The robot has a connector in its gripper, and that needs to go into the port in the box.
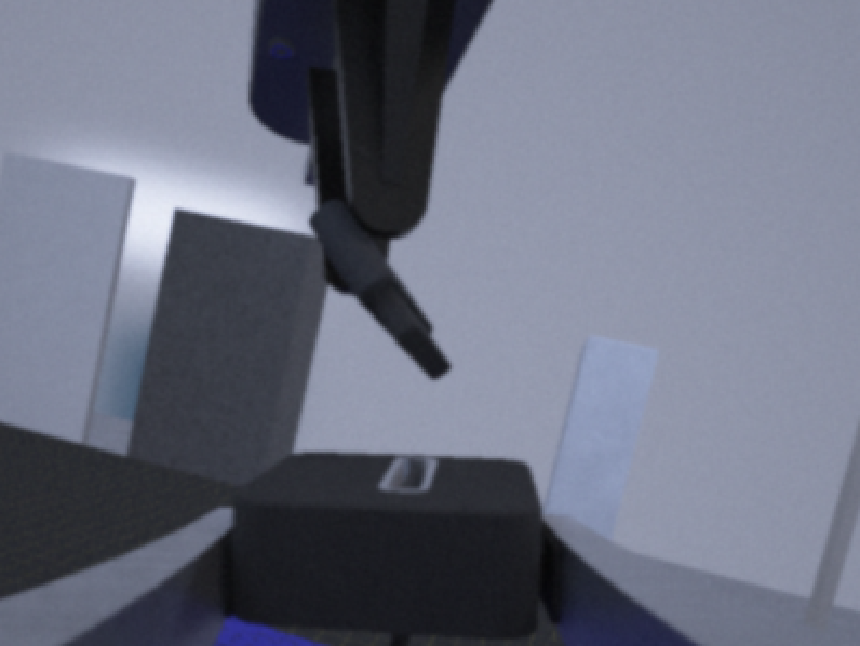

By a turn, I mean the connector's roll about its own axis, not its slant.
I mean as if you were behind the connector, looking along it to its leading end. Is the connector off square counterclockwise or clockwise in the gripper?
Clockwise

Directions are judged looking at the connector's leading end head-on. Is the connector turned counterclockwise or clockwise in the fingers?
Counterclockwise

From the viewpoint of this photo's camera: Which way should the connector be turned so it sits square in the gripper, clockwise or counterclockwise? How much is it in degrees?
25° clockwise

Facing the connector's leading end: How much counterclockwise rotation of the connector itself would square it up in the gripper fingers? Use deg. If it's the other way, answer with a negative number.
-25
